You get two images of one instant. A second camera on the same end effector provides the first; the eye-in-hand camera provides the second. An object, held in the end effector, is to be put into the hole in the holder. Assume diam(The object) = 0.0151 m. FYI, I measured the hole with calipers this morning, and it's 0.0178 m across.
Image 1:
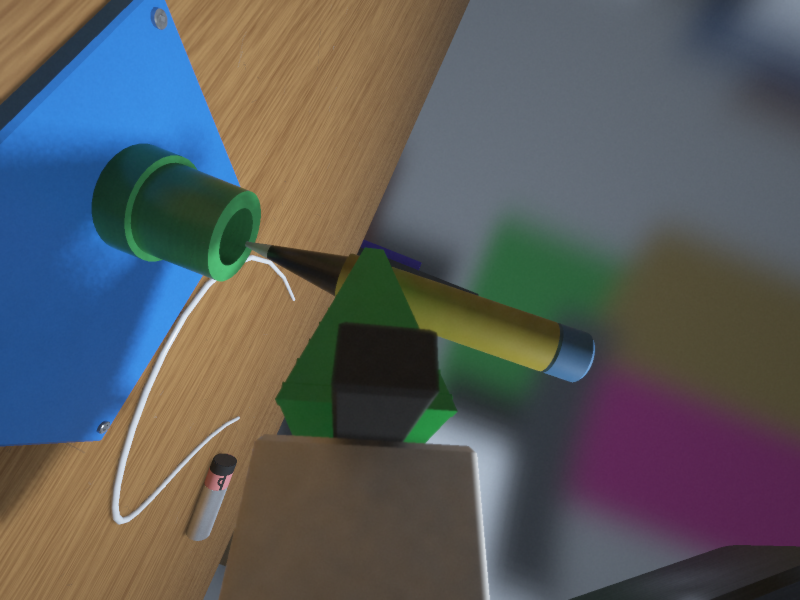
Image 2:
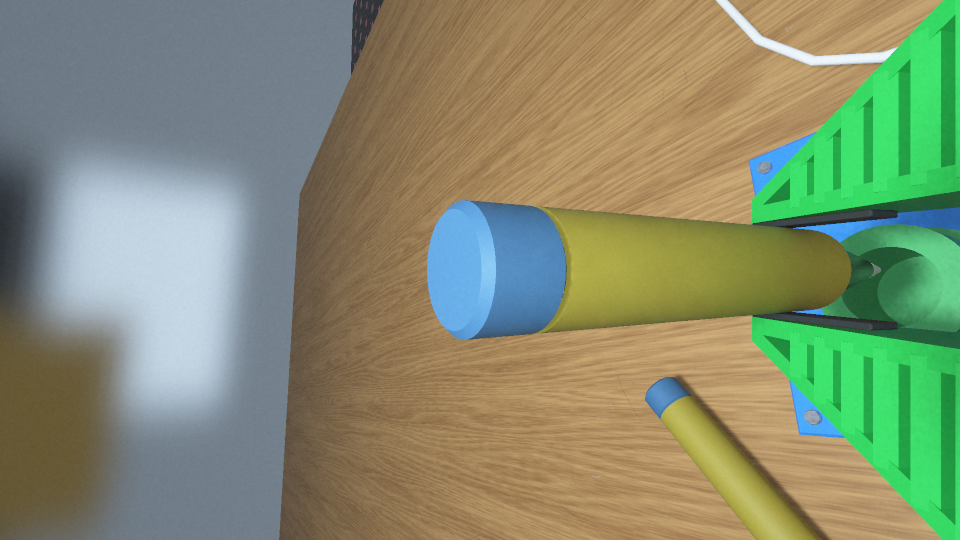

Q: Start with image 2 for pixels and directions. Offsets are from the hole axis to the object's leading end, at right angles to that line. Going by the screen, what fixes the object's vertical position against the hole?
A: Bring it lower
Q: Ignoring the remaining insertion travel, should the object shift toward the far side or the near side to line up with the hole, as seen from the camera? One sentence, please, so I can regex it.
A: It should shift toward the near side.
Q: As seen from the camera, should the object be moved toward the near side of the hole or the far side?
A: near
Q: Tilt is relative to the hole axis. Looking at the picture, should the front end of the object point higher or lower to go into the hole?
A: lower
